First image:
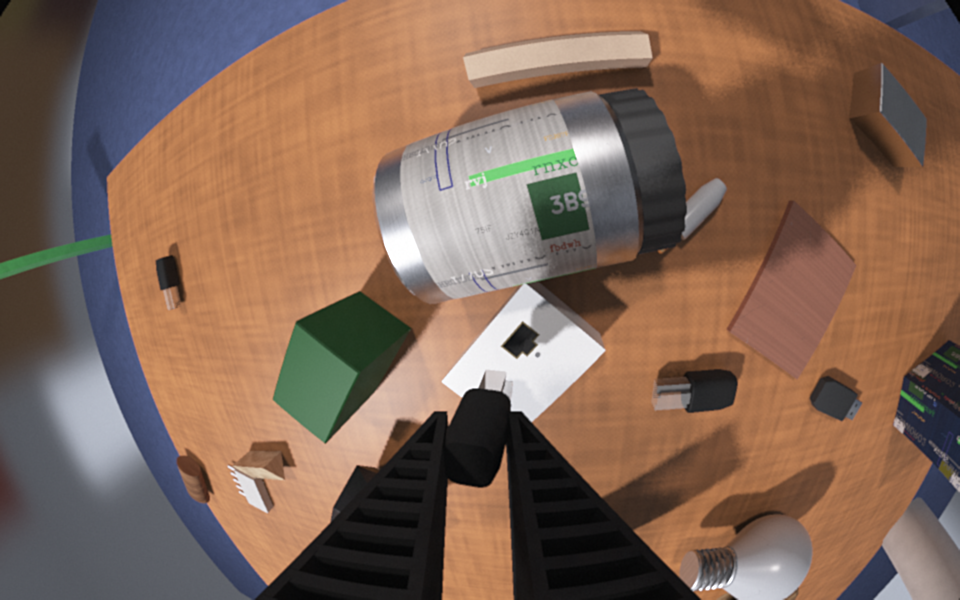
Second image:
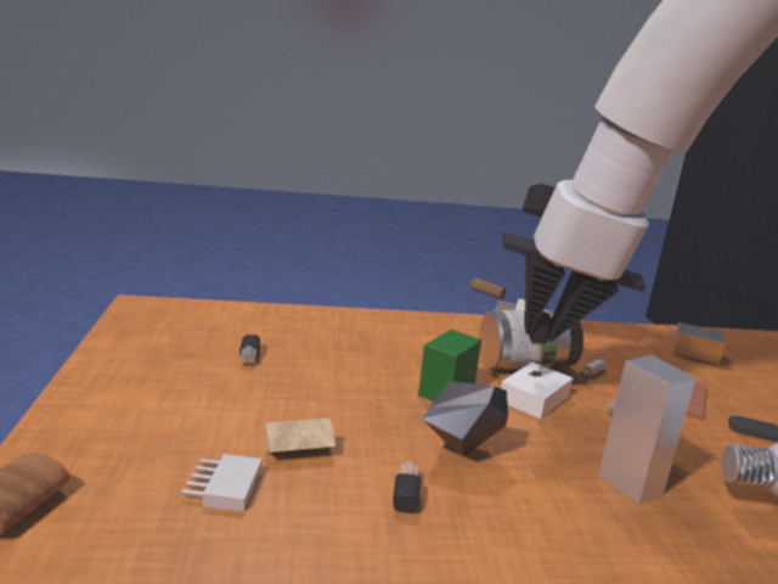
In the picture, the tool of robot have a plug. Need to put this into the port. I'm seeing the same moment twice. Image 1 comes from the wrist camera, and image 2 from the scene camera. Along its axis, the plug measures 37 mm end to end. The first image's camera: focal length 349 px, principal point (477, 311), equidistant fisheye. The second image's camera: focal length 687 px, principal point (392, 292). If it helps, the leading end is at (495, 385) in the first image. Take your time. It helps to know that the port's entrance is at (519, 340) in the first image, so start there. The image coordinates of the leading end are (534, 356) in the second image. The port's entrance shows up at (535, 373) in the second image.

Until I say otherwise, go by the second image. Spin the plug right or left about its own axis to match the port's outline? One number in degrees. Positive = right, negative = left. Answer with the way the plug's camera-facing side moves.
-36

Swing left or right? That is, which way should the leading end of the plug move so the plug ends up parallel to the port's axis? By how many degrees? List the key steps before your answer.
Leading end at (534, 356)
30 mm back along its center line: (540, 323)
If it were straight, that would be at (540, 322)
The difference has a component of 0.3 px right
At about 1.28 px/mm, that's 0.3 / 1.28 = 0.2 mm
Its back end leans asin(0.2 / 30) = 0° that way
Answer: 0 deg

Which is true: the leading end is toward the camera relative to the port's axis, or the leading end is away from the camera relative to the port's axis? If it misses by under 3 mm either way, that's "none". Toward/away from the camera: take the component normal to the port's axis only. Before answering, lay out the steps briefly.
The second image: leading end at (534, 356), port at (535, 373)
The first image: leading end at (495, 385), port at (519, 340)
Let g be the gap along the axis, d the offset away from the second image's camera, and s the offset to the right in the second image
s ≈ -3.2 mm
In the second image it looks 14.0 mm out along the axis: 0.9 g + 0.43 d = 14.0
In the first image it looks 16.0 mm out along the axis: 0.37 g - 0.93 d + 0.03 s = 16.0
Solving: g = 20.0 mm, d = -9.3 mm
Answer: toward

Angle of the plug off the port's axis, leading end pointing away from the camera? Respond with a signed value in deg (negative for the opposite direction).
2
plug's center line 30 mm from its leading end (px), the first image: (475, 446)
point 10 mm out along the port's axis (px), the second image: (537, 363)
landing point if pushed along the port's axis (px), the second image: (530, 377)
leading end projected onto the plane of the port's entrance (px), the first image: (504, 360)

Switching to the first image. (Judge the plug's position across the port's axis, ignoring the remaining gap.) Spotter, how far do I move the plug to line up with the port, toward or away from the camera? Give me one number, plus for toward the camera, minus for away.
+9.3 mm

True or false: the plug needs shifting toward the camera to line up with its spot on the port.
True
